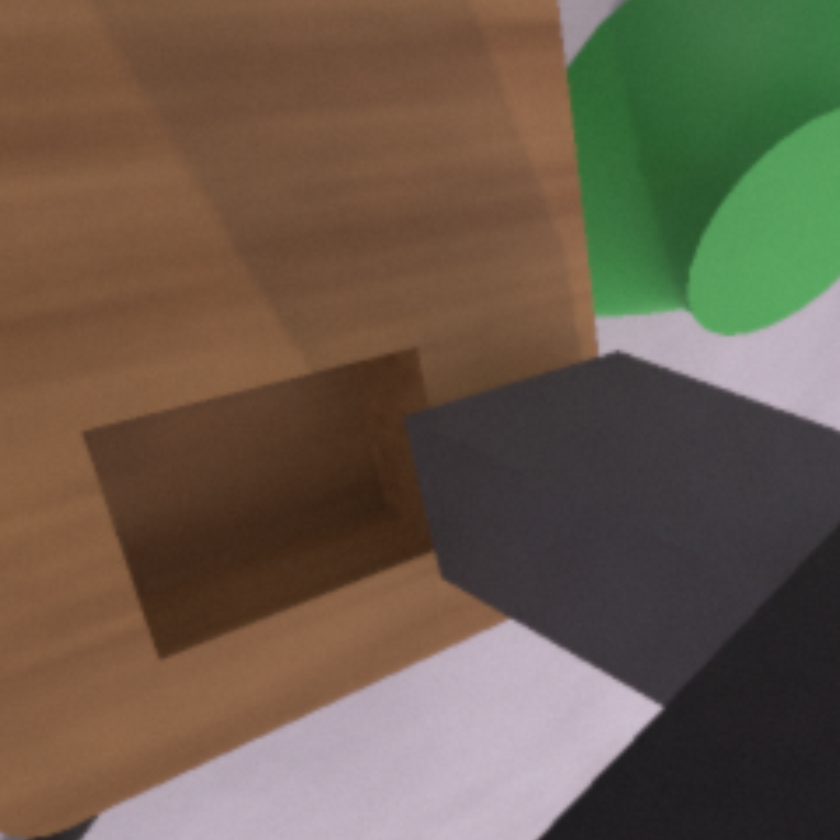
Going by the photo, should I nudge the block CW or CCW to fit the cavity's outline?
Nudge it 2° CW.

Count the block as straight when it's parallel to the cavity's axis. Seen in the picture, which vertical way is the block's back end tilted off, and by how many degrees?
Down, 2°

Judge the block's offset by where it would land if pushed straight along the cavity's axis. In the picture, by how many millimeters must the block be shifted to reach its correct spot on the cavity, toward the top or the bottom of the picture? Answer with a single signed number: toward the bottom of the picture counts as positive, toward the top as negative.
+12.7 mm

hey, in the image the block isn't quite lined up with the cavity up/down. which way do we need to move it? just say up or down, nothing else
down

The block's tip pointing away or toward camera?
away

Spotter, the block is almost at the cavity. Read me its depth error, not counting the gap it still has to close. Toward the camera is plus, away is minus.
-19.5 mm
